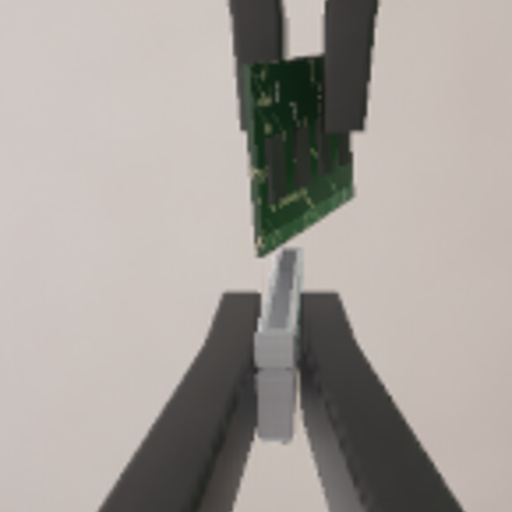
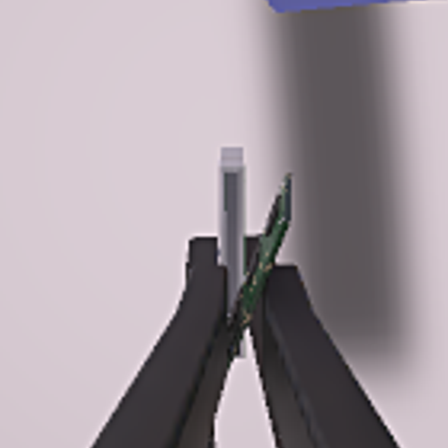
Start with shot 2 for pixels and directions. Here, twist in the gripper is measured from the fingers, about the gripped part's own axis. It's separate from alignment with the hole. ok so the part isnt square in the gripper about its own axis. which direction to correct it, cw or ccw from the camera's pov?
ccw

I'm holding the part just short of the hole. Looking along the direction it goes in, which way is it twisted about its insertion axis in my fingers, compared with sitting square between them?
Clockwise

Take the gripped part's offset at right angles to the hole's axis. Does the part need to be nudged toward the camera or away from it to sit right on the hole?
Away from it

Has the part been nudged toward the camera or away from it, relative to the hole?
Toward it

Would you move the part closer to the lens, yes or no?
No

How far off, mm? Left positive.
-5.8 mm

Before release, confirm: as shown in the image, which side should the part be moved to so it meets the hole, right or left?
Left

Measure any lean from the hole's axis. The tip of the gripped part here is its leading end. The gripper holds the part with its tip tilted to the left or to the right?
The tip is tilted to the right.

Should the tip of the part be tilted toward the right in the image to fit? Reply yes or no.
no

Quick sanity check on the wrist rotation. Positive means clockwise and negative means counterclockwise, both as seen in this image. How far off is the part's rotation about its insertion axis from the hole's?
20°

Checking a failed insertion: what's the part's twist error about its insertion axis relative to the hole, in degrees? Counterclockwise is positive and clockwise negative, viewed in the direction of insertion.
-20°
